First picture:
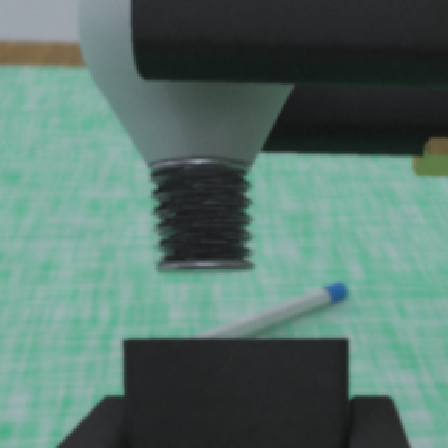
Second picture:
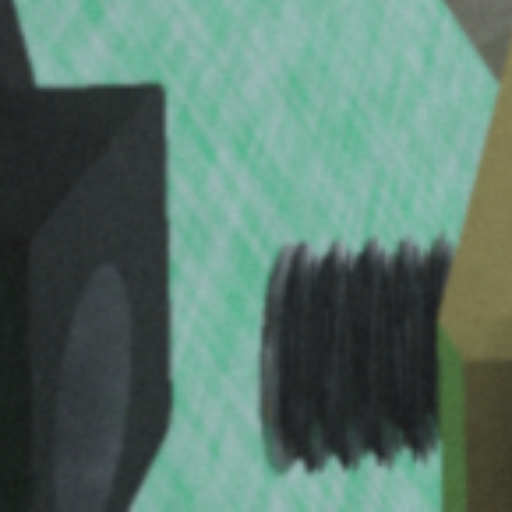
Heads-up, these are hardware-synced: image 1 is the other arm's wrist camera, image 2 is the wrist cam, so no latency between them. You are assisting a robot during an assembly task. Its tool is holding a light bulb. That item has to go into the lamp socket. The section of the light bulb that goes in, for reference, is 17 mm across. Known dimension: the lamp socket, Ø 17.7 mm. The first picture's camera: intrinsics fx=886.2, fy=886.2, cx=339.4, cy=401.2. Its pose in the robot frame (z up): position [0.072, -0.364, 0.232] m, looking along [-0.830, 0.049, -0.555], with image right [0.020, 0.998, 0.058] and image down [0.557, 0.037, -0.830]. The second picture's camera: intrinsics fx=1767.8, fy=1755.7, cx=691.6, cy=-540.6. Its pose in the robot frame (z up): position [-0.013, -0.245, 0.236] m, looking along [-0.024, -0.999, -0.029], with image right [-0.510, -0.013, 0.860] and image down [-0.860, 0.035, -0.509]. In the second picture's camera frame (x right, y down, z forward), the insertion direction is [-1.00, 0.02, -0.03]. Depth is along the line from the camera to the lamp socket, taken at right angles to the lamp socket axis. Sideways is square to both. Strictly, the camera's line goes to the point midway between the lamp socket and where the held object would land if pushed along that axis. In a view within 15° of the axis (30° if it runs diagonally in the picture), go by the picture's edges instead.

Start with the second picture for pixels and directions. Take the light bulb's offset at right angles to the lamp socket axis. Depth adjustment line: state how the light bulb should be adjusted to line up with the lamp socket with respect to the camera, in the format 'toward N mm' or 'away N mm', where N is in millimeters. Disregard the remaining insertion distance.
toward 10.5 mm

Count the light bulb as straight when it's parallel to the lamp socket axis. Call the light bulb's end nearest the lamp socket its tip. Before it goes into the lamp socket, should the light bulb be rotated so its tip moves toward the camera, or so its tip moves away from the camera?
It should be rotated so its tip moves away from the camera.

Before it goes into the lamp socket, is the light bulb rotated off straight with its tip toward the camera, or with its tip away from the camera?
It's rotated with its tip toward the camera.
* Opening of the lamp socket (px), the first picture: (268, 338)
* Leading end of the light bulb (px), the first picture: (205, 271)
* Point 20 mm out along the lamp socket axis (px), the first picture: (267, 212)
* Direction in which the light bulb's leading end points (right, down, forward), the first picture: [0.04, 0.99, 0.09]
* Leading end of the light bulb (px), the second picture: (277, 356)
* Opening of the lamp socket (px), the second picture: (95, 398)
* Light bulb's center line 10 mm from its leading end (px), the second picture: (406, 347)
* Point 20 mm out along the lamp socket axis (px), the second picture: (374, 388)
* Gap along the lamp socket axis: 10.9 mm
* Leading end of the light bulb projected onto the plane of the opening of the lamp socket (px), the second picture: (137, 362)
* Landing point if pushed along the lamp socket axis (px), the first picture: (206, 337)

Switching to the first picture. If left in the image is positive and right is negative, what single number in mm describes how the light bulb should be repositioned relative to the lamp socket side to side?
-10.0 mm

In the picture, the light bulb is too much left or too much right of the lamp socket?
Too much left

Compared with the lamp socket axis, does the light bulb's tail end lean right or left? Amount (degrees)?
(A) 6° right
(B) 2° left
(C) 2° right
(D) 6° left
B
